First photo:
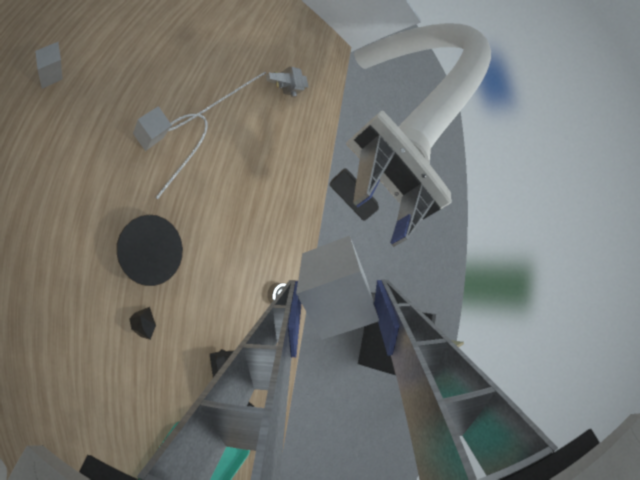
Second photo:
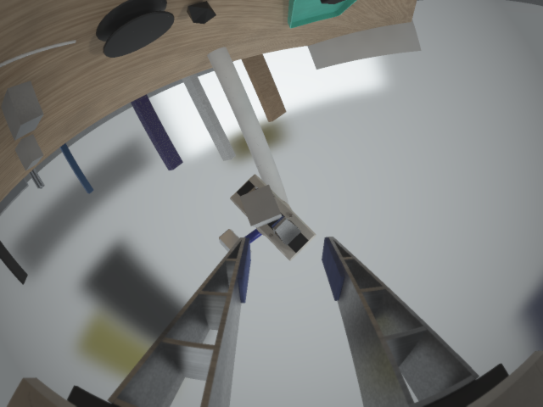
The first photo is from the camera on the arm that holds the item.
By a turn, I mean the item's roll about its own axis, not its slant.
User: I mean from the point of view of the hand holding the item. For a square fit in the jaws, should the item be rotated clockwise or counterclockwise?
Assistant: clockwise
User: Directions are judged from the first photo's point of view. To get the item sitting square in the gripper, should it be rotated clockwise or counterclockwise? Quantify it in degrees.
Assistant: clockwise, 22°
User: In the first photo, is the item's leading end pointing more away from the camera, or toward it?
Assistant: away
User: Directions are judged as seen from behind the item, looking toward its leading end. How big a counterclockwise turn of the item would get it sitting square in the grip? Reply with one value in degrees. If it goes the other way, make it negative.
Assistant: -22
